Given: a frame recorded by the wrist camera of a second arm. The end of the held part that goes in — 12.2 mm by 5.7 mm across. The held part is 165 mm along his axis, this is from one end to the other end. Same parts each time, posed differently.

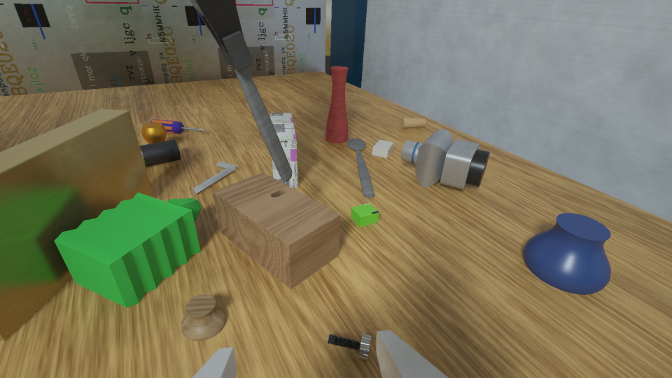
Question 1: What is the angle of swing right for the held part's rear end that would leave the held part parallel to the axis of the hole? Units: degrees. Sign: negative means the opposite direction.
+16.4
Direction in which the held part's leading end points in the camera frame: [0.22, 0.69, 0.69]
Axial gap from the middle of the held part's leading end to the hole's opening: 16.4 mm

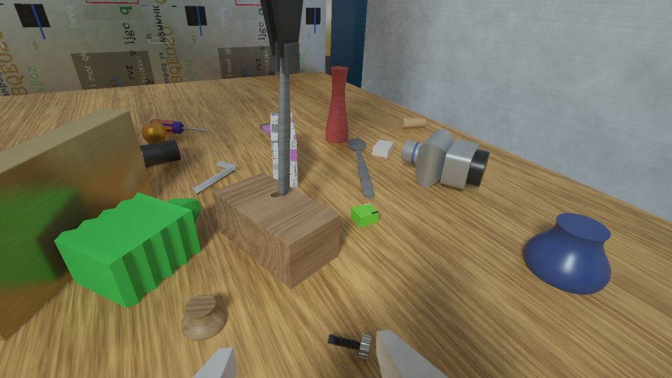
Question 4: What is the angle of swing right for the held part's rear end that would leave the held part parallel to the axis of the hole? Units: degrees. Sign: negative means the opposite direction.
-2.8
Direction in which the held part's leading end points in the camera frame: [-0.07, 0.89, 0.45]
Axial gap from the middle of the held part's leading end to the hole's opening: 1.2 mm

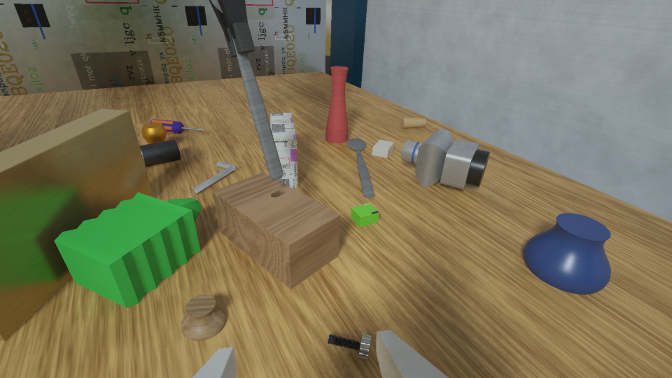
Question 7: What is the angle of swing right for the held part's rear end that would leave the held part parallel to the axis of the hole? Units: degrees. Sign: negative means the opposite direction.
+12.2
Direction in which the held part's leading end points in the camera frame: [0.22, 0.93, 0.30]
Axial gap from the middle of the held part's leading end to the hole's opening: 14.1 mm

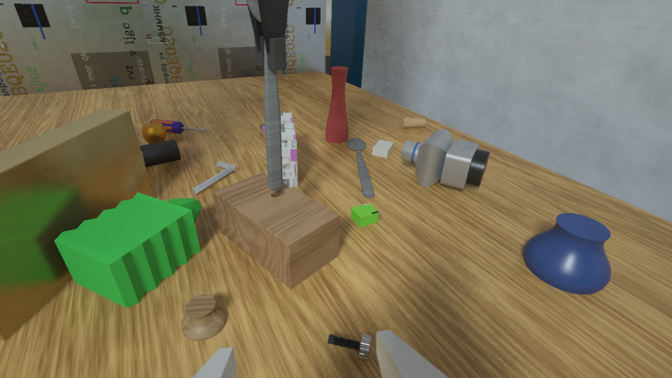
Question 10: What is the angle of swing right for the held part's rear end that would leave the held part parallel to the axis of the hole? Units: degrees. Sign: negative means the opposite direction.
-0.9
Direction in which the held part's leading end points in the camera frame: [-0.05, 0.84, 0.53]
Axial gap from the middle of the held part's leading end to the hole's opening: 4.5 mm

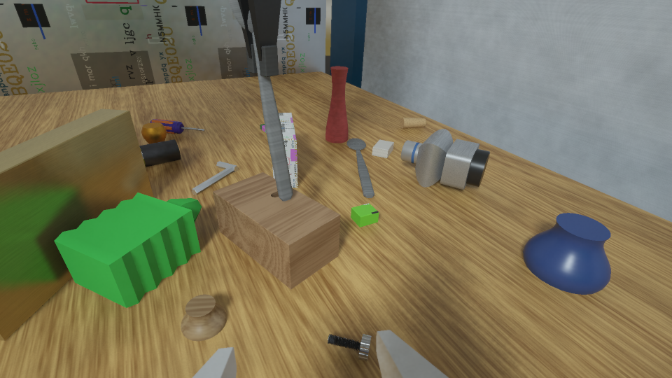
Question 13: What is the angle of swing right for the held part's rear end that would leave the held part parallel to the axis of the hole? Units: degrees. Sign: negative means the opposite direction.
+7.0
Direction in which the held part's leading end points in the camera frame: [0.11, 0.91, 0.40]
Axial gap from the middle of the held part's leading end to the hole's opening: 0.6 mm

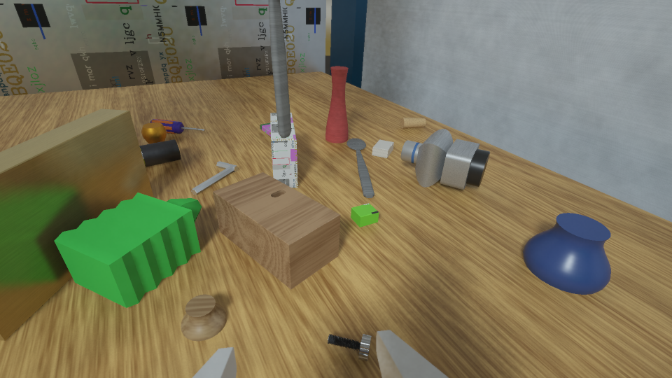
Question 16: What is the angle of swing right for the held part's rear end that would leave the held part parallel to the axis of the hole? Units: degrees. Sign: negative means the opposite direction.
+2.1
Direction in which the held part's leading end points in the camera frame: [0.01, 0.86, 0.50]
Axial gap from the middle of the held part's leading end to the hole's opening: 48.3 mm

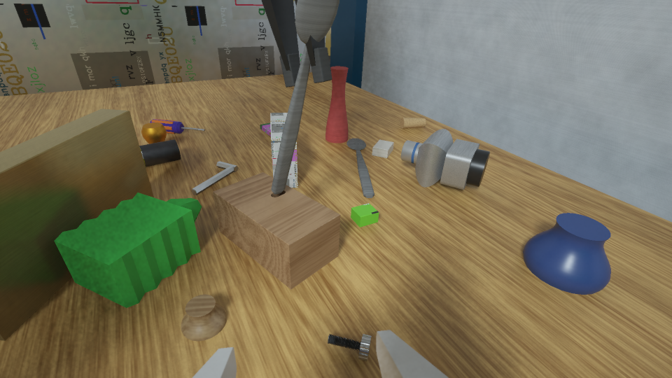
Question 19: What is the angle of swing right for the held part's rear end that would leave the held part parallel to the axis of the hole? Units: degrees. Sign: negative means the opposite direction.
-11.3
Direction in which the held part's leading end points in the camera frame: [-0.26, 0.71, 0.66]
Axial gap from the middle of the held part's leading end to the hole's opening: 2.8 mm

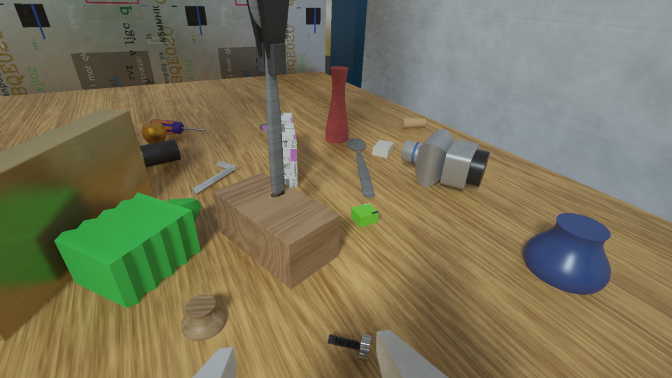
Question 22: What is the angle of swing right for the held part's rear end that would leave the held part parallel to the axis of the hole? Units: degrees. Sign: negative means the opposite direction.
0.0
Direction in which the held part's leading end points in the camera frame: [-0.03, 0.86, 0.51]
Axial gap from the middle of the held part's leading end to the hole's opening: 0.5 mm
